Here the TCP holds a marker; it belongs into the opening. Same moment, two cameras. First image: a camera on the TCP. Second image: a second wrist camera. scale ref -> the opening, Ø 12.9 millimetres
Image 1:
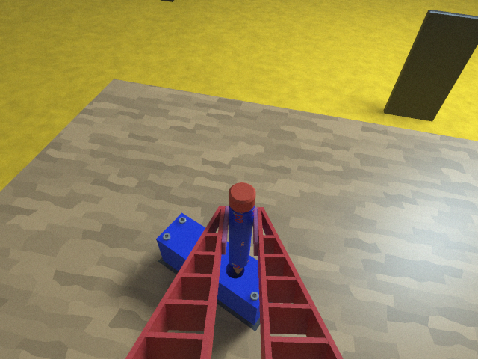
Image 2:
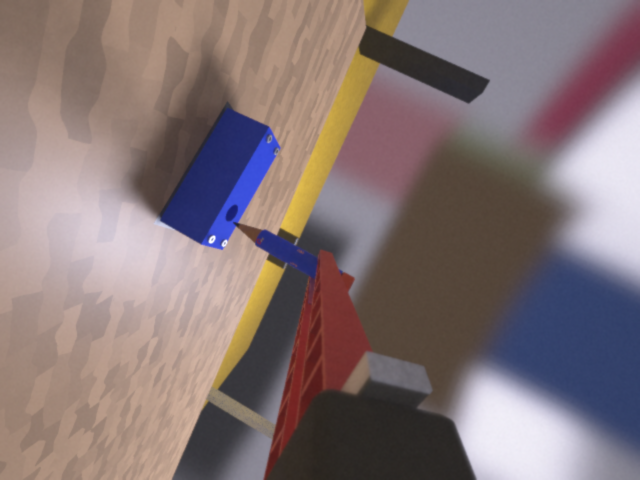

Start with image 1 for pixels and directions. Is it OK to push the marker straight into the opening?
Not yet. Shift the marker 1.9 mm to the left and 6.3 mm away from the viewer. Then push it straight in.
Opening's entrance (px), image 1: (235, 269)
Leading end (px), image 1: (237, 274)
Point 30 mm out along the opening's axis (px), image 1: (235, 247)
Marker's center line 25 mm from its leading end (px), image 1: (238, 256)
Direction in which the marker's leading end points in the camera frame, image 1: [-0.03, 0.65, 0.76]
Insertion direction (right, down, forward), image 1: [-0.02, 0.65, 0.76]
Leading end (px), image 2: (233, 222)
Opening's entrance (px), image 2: (232, 213)
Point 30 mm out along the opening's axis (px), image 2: (269, 233)
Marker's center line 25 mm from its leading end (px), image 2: (265, 240)
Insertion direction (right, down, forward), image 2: [-0.87, -0.45, 0.17]
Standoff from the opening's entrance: 6.5 mm
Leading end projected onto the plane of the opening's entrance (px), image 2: (225, 218)
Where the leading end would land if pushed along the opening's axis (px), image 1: (237, 278)
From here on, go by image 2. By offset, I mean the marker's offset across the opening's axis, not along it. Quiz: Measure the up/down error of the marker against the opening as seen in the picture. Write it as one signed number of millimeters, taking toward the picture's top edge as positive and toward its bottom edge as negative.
-5.0 mm
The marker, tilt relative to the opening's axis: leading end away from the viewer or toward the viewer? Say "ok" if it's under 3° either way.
ok
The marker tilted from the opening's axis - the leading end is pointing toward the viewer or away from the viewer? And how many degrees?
0°
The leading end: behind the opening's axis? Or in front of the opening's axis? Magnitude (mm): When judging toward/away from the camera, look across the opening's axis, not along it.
4.2 mm in front
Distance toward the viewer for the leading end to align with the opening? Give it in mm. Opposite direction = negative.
-4.2
